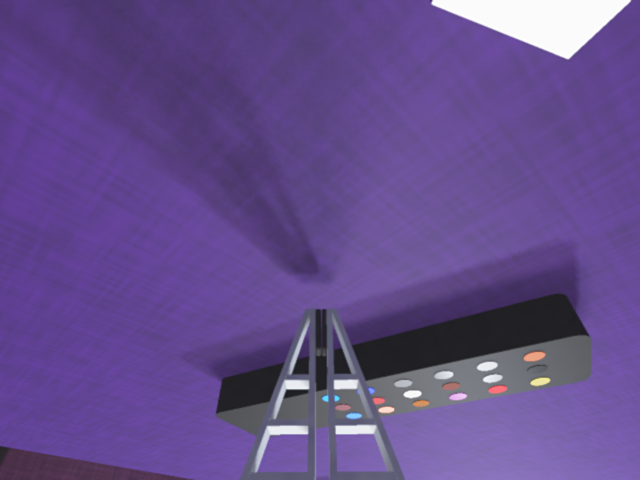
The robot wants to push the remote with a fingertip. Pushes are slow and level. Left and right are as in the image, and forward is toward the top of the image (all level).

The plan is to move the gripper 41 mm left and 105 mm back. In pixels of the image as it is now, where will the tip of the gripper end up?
(245, 419)

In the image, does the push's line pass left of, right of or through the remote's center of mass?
Left of it

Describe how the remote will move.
It slides, and turns counterclockwise by about 20° (seen from above).

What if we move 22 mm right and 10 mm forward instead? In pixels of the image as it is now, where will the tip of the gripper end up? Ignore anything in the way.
(390, 294)
